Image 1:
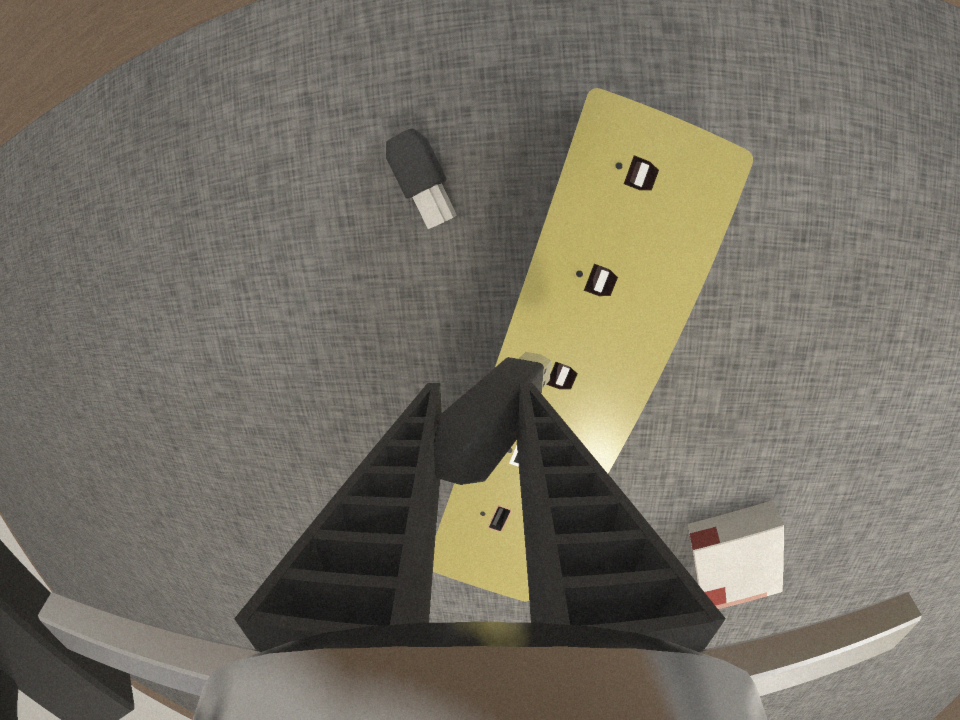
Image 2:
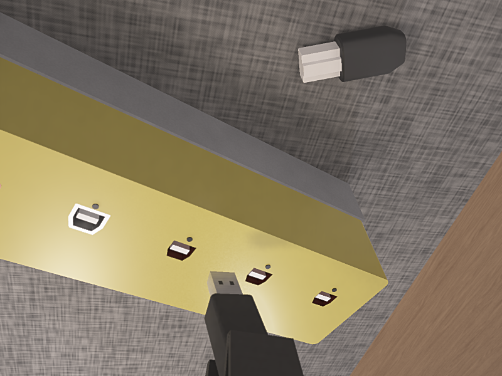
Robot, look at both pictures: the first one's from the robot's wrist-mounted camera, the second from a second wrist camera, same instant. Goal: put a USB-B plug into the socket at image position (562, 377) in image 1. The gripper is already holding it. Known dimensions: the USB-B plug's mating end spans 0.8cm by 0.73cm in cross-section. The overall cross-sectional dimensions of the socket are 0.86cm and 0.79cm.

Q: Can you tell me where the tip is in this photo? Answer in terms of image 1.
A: (537, 367)
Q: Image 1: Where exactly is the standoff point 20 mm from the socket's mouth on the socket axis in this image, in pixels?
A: (559, 410)
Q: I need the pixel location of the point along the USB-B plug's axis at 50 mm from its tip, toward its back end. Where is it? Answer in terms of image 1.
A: (454, 457)
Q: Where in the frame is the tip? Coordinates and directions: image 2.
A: (219, 280)
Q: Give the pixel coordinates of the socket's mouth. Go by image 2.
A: (179, 251)
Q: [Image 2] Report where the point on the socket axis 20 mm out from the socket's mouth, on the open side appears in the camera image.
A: (180, 299)
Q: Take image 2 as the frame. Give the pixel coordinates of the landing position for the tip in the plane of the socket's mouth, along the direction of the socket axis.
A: (215, 241)
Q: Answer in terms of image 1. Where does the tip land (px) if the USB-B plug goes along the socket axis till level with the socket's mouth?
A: (542, 343)
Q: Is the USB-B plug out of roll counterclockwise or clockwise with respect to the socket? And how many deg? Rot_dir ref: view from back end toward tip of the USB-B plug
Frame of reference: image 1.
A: Counterclockwise, 16.0 deg
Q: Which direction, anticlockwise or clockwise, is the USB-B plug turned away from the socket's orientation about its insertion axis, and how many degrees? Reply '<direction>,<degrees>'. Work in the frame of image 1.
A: anticlockwise,16.0
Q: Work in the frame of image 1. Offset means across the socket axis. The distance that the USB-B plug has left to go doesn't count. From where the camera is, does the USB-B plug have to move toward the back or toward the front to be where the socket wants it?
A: back
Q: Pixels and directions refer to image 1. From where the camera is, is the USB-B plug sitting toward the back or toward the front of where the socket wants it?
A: front
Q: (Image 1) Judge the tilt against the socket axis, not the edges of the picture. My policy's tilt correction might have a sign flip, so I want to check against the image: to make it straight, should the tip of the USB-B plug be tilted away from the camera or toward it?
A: The tip should be tilted toward the camera.
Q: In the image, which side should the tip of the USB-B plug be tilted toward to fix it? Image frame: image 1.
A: Left
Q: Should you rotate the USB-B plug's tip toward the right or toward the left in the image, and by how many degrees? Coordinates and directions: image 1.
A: Toward the left, 13.2°
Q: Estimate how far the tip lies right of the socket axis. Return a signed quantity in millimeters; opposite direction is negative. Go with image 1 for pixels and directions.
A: -7
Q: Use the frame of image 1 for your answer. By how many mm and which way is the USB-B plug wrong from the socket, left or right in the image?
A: 7 mm left
